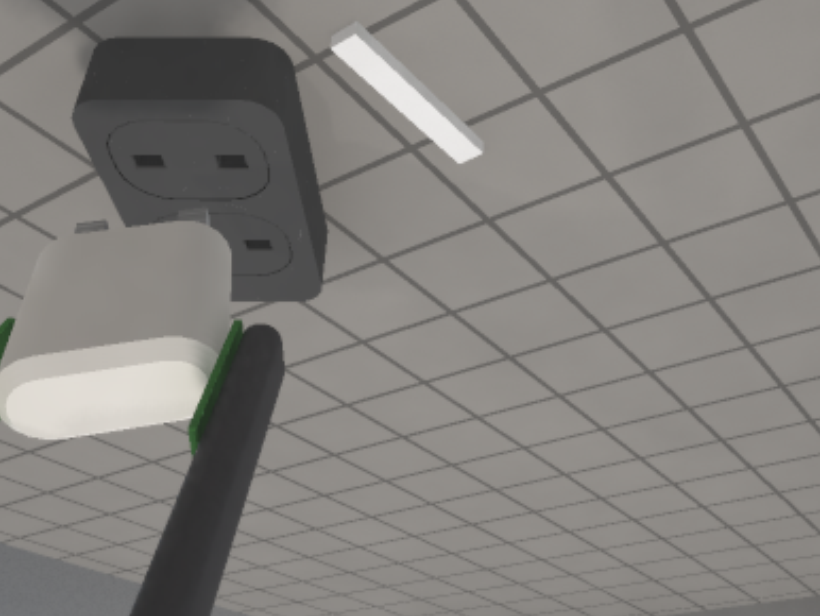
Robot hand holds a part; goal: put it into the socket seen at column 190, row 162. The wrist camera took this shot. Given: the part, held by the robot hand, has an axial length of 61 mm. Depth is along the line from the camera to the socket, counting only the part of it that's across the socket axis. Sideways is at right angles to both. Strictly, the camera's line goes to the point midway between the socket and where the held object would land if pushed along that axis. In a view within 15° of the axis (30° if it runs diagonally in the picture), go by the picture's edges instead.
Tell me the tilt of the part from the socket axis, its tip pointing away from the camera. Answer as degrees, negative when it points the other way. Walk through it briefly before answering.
If it were straight, the part would be seen about 56° from end-on
It's seen about 31° from end-on
Its tail end leans 56 - 31 = 25° towards the camera, so its tip points away from the camera
Final answer: +25
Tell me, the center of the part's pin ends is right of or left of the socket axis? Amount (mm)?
7.0 mm left
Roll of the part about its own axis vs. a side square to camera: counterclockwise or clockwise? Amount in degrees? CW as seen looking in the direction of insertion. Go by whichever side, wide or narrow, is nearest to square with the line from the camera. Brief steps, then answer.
Across its tip, its midline runs from (79, 229) to (208, 213)
Square to the camera, that would run from (78, 209) to (208, 233)
So it's rolled about 21° counterclockwise
Final answer: 21° counterclockwise
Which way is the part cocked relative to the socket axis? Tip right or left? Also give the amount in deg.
2° left
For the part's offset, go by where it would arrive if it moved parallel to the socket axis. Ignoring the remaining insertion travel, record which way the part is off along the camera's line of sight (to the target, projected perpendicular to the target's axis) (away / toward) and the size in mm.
Toward, 20.2 mm
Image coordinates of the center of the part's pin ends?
(144, 221)
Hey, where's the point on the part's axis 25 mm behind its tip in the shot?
(132, 283)
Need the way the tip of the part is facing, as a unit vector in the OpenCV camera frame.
[-0.19, -0.52, 0.84]
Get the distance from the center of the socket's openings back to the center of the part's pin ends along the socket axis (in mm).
35.2
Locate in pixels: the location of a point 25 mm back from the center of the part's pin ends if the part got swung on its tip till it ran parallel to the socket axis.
(120, 317)
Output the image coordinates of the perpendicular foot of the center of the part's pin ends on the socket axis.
(164, 273)
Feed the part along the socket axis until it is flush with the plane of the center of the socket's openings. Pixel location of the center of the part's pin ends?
(173, 106)
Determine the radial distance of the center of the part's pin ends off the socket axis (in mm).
21.4
